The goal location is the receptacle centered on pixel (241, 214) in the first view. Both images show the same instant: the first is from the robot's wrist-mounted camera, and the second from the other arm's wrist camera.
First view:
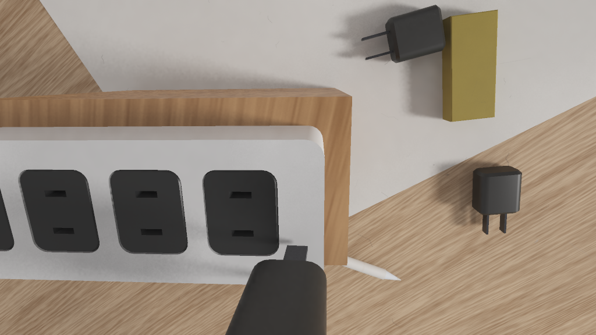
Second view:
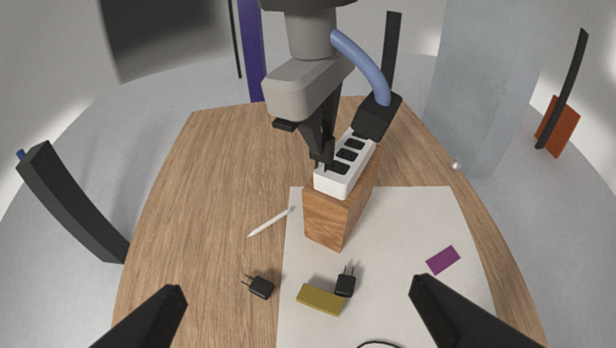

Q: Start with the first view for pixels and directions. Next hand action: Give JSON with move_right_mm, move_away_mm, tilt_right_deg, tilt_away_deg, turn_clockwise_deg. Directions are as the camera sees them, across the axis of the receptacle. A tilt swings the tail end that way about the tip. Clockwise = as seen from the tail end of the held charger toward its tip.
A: {"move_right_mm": -21.2, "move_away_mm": -10.2, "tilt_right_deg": 3, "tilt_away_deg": -1, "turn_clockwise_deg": 0}
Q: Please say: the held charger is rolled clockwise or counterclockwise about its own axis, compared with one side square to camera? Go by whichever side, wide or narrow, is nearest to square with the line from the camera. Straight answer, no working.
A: Counterclockwise
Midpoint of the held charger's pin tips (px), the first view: (298, 265)
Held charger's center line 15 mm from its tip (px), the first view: (292, 296)
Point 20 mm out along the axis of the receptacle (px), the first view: (223, 246)
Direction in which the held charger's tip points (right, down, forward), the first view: [0.11, -0.27, 0.96]
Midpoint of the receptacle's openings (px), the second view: (338, 167)
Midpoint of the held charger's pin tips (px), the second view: (321, 169)
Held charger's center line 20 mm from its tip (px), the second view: (321, 157)
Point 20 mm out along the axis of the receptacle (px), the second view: (339, 155)
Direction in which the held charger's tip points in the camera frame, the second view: [0.00, 0.74, 0.67]
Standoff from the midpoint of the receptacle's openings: 2.0 mm
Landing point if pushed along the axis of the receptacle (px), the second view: (321, 170)
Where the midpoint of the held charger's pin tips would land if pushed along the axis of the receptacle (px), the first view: (298, 261)
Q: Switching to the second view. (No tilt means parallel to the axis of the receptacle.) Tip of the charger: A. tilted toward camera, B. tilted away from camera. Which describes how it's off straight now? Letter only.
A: A
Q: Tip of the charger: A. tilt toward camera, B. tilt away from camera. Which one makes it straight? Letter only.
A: B
